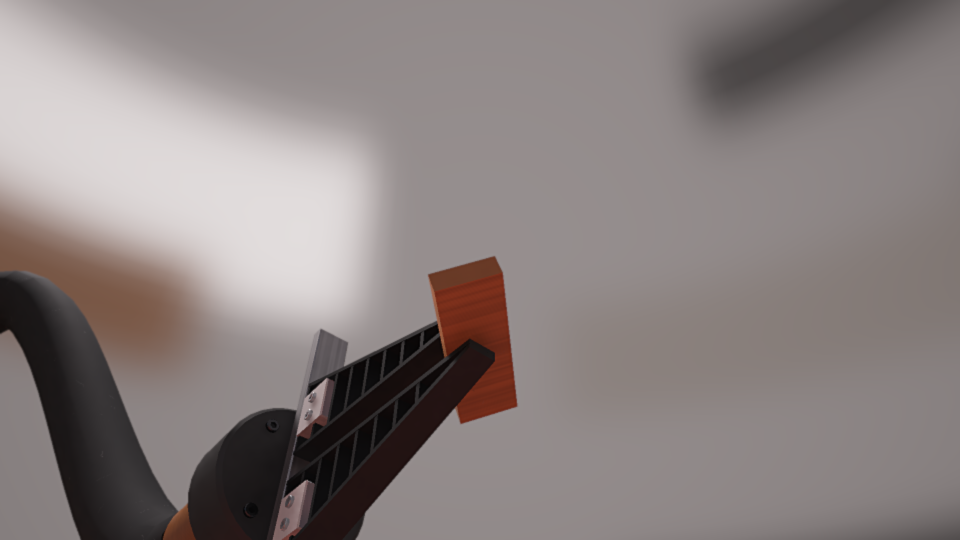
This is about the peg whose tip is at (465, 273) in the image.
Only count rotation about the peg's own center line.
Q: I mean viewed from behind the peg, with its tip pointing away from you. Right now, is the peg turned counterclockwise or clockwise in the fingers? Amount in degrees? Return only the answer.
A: clockwise, 17°
